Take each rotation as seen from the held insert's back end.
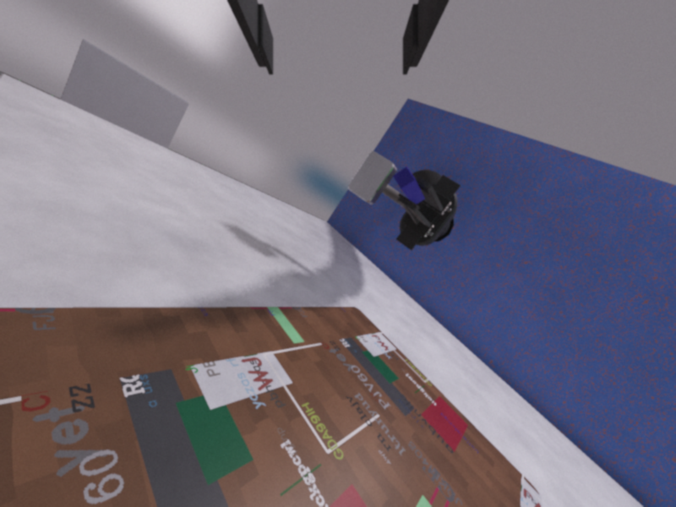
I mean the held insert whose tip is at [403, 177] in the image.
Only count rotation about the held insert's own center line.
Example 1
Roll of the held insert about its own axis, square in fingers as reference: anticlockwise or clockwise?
anticlockwise
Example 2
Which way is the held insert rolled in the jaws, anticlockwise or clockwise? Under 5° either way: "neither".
anticlockwise
